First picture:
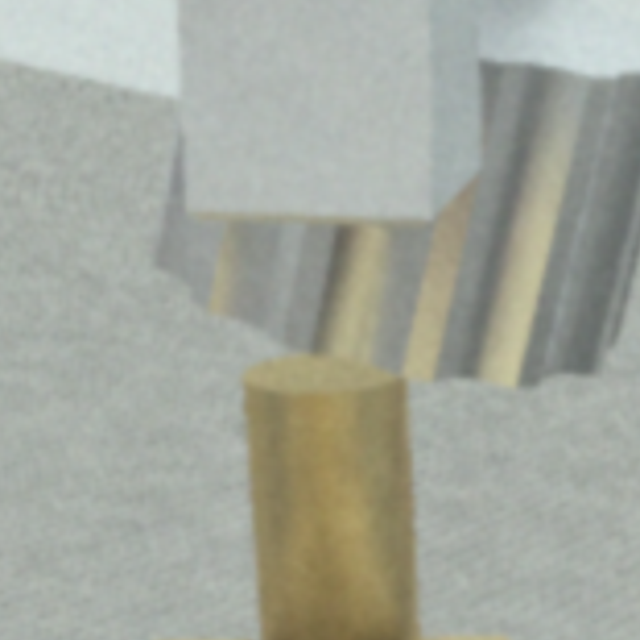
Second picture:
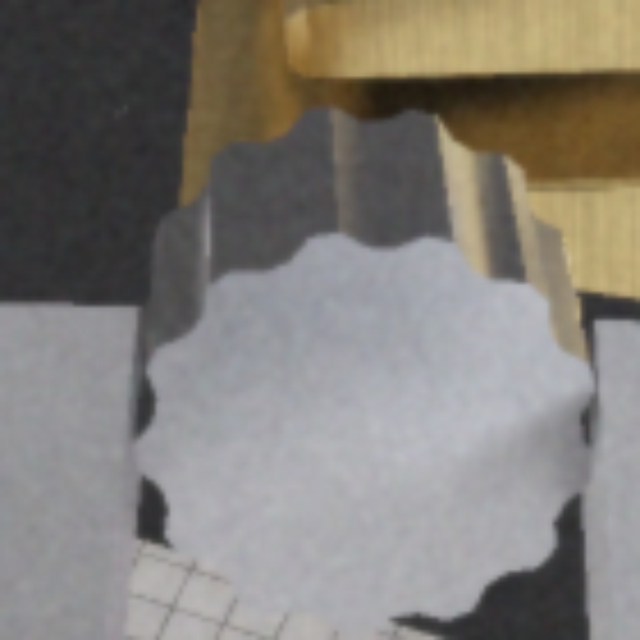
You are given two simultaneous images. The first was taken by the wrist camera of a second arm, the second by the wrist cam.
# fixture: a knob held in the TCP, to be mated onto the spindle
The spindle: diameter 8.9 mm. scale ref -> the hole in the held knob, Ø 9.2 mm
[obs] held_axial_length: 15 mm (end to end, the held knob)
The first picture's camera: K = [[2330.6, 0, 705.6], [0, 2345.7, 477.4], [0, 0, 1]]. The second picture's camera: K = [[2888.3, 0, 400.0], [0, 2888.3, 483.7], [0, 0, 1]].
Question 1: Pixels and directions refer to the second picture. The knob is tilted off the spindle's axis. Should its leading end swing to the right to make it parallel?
yes

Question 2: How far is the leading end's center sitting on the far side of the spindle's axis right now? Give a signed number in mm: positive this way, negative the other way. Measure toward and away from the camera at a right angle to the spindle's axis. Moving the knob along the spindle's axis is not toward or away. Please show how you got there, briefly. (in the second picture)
The second picture: leading end at [358, 302], spindle at [248, 294]
The first picture: leading end at [387, 293], spindle at [325, 371]
Let g be the gap along the axis, d the offset away from the second picture's camera, and s the offset to the right in the second picture
s ≈ 6.2 mm
In the second picture it looks 0.0 mm out along the axis: 0.68 g + 0.73 d - 0.02 s = 0.0
In the first picture it looks 3.8 mm out along the axis: 0.97 g + 0.06 d - 0.24 s = 3.8
Solving: g = 5.8 mm, d = -5.2 mm
=> -5.2

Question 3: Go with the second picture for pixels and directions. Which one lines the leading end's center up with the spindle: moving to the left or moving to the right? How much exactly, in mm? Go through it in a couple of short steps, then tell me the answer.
Leading end at [358, 302], spindle at [248, 294]
Gap along the axis ≈ 5.8 mm
Pushed straight on, it lands at [360, 233]
Its miss has a component of 108.3 px to the right
Scale that way ≈ 17.34 px/mm
Offset = 108.3 / 17.34 = 6.2 mm
=> left, 6.2 mm

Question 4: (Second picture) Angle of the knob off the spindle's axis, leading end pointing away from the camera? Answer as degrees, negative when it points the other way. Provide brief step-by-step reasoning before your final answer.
Leading end at [358, 302]
10 mm back along its center line: [364, 390]
If it were straight, that would be at [355, 430]
The difference has a component of 35.4 px nearer to the camera
At about 13.29 px/mm, that's 35.4 / 13.29 = 2.7 mm
Its rear end leans asin(2.7 / 10) = 16° that way, so its leading end points further from the camera
=> 16
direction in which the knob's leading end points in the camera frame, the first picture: [-0.25, 0.90, 0.34]
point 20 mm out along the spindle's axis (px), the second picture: [233, 548]
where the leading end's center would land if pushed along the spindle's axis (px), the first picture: [393, 403]

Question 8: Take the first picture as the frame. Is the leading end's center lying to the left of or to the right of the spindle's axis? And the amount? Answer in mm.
right, 3.5 mm

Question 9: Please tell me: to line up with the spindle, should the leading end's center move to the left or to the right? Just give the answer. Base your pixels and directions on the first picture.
left
